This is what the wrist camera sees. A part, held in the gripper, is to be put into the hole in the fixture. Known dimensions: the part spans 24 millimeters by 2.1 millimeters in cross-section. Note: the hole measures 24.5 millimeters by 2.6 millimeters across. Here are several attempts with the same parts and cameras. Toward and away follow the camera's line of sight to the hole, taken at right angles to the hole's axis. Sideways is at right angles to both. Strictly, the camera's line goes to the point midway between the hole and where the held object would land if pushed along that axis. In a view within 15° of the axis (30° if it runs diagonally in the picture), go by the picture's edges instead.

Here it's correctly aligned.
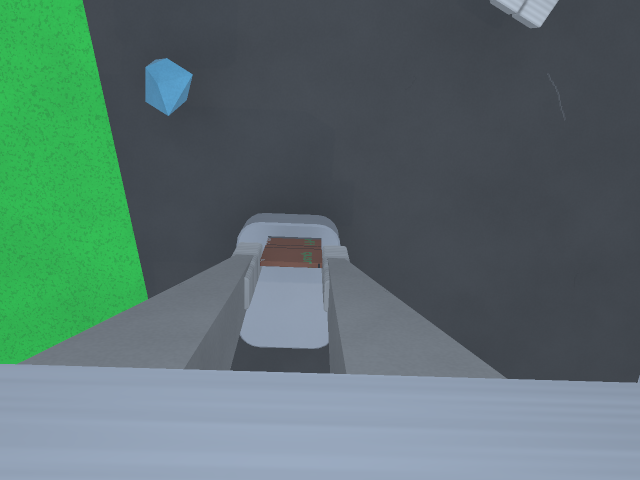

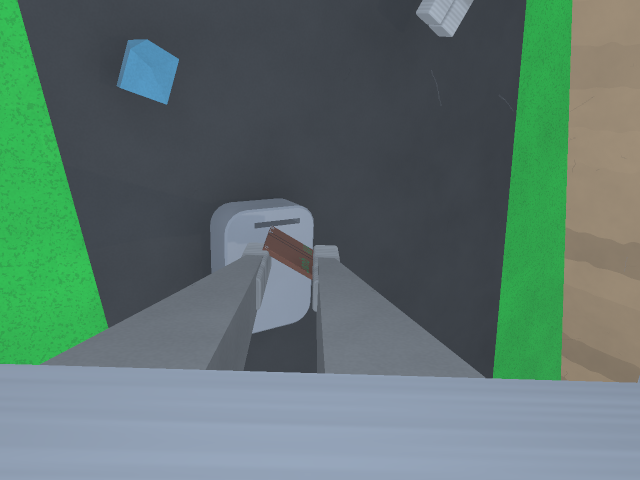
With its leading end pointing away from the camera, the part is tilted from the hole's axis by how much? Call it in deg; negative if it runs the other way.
29
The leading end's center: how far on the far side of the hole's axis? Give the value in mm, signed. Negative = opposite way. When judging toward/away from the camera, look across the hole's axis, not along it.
2
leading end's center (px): (293, 240)
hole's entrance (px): (277, 223)

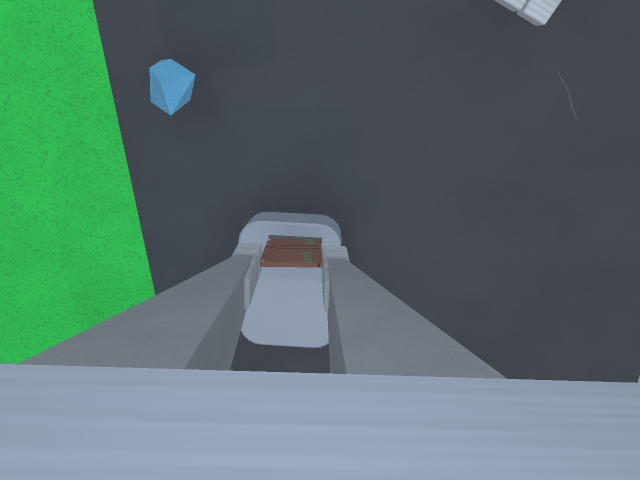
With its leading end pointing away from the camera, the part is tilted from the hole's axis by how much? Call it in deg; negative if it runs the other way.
1
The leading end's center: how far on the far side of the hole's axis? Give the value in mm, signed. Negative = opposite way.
0
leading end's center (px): (294, 240)
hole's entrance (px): (295, 239)

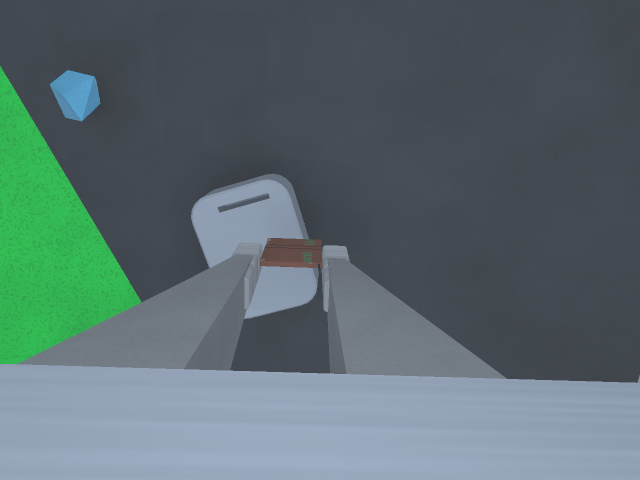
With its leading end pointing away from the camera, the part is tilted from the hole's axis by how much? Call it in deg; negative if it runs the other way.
1
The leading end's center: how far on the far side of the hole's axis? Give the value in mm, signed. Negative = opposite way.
2
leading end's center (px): (294, 240)
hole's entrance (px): (243, 202)

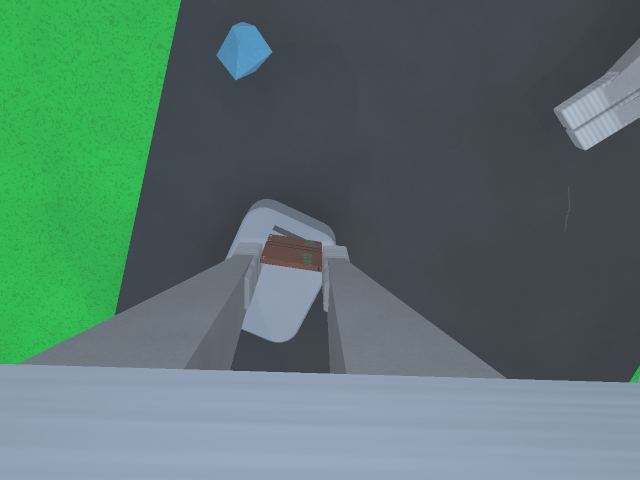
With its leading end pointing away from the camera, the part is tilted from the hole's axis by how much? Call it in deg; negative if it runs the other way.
0
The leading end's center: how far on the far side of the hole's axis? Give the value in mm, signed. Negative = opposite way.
-2
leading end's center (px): (295, 239)
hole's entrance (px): (297, 238)

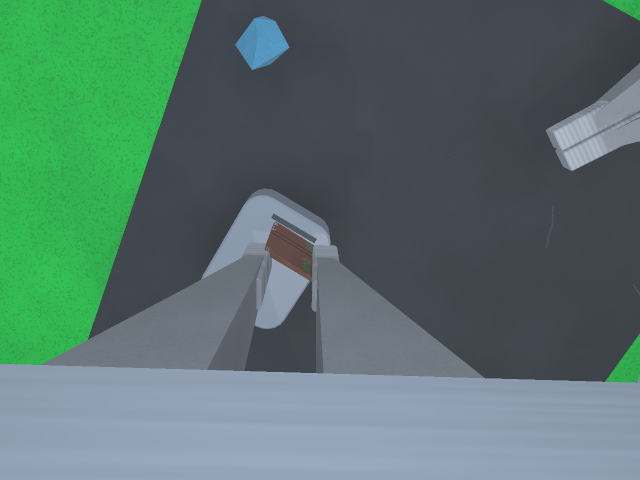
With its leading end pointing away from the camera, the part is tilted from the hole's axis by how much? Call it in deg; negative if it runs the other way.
-5
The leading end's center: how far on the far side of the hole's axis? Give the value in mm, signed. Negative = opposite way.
-1
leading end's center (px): (296, 236)
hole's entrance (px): (294, 228)

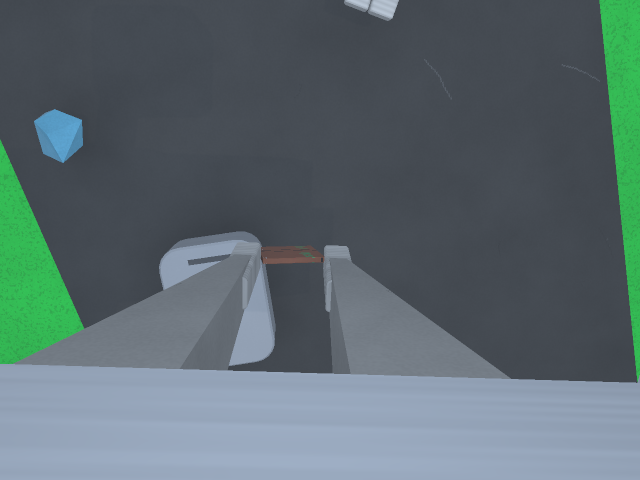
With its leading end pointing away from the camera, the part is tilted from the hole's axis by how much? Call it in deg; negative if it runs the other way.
8
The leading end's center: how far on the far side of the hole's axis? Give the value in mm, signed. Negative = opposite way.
-17
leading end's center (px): (284, 248)
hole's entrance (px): (214, 259)

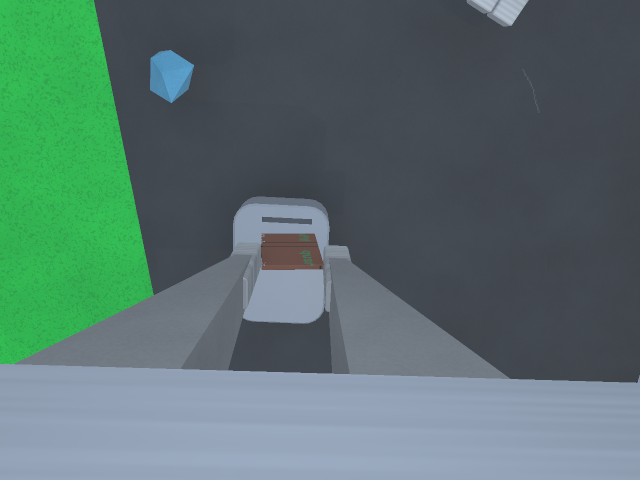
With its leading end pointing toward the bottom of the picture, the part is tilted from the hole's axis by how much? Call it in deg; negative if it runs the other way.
-7
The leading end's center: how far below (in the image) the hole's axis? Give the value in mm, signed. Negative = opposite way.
2
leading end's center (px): (287, 235)
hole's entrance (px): (286, 220)
